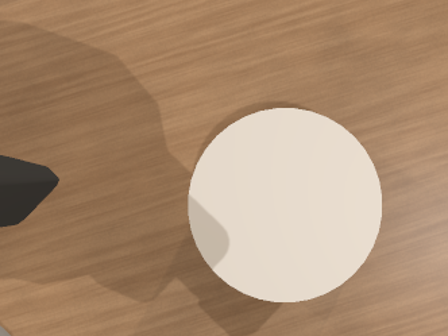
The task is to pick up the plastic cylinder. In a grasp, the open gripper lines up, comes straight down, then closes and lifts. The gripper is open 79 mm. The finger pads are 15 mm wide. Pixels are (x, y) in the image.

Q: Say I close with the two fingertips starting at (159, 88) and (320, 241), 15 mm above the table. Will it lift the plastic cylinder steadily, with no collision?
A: No.
